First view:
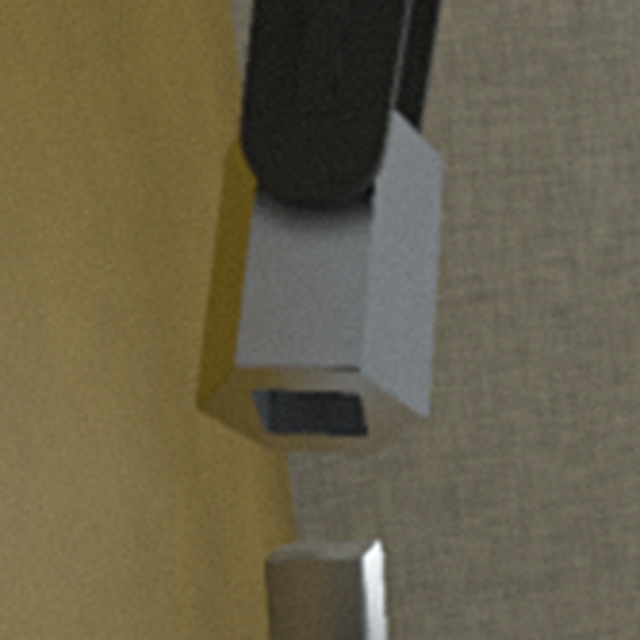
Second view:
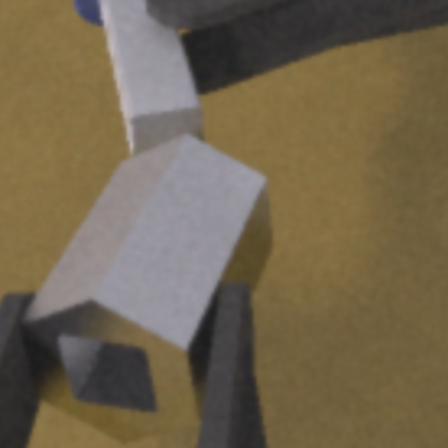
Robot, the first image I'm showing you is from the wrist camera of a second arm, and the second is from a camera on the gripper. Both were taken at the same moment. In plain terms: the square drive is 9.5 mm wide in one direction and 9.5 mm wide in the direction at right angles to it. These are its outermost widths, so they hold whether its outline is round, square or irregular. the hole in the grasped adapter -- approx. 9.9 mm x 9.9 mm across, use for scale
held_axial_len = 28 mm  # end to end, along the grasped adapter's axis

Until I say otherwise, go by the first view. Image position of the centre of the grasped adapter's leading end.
(311, 413)
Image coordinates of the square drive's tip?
(323, 550)
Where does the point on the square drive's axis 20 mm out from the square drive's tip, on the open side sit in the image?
(309, 339)
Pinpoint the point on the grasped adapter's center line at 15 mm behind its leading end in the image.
(324, 272)
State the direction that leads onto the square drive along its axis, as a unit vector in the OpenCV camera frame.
[0.04, 0.99, 0.15]
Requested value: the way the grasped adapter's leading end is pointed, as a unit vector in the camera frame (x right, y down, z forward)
[-0.02, 0.93, -0.36]
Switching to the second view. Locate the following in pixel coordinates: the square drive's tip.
(168, 139)
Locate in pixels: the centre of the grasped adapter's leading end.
(199, 202)
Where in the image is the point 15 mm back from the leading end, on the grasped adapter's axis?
(155, 285)
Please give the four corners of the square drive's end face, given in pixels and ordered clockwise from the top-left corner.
(129, 116), (202, 105), (205, 160), (135, 172)
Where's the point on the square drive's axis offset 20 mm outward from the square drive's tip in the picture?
(195, 243)
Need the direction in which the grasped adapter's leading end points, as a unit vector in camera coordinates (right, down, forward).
[0.23, -0.53, 0.82]
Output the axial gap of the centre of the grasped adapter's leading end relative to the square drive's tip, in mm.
13.2
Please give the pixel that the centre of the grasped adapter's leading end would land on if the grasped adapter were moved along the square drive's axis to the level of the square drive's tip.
(181, 136)
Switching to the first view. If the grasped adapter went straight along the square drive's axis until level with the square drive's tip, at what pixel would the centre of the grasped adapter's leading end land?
(320, 553)
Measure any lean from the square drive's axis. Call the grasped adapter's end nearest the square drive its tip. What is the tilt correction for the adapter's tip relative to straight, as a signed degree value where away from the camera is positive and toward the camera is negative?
+29°
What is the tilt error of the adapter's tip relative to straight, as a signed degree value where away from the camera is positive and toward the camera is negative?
-29°
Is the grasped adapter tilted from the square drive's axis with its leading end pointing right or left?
Left
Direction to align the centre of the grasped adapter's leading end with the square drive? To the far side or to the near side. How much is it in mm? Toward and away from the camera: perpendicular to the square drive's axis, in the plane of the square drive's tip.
1.7 mm to the far side
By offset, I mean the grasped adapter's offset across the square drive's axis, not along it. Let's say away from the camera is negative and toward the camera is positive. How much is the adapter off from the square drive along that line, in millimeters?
+1.7 mm
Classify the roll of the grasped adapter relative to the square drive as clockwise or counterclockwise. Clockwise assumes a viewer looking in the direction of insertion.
Counterclockwise
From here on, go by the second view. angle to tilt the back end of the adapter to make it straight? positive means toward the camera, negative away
-7°
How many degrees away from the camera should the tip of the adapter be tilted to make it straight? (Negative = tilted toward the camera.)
-7°
